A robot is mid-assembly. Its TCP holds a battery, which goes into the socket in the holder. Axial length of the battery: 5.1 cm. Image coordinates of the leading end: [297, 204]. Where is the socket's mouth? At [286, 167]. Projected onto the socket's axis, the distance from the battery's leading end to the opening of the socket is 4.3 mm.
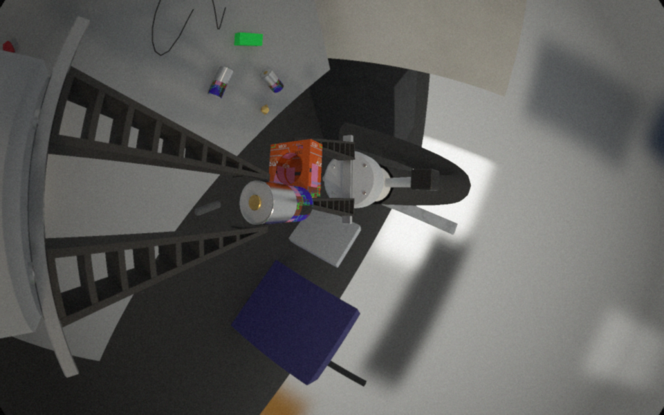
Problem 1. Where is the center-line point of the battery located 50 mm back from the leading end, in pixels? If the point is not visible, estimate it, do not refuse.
[255, 202]

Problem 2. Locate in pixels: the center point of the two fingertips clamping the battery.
[263, 202]

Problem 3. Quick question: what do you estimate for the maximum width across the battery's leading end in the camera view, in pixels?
34 px

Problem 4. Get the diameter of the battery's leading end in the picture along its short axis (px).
30 px

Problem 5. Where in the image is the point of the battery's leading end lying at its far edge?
[283, 201]

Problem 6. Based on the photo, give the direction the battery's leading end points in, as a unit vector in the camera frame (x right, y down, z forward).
[0.36, 0.00, 0.93]

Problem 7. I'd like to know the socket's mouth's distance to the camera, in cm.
19.7 cm

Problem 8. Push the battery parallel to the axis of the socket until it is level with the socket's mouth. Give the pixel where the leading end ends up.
[301, 204]

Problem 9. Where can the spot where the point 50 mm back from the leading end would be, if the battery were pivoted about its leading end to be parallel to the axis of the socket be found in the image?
[249, 201]

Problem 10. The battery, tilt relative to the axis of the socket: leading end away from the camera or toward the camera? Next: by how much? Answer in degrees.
away, 6°

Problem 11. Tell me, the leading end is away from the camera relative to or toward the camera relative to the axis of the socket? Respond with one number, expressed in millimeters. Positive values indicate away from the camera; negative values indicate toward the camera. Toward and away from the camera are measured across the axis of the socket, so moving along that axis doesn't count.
-19.3

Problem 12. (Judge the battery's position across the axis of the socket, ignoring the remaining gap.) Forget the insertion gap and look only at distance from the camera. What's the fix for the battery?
Move it away from the camera.
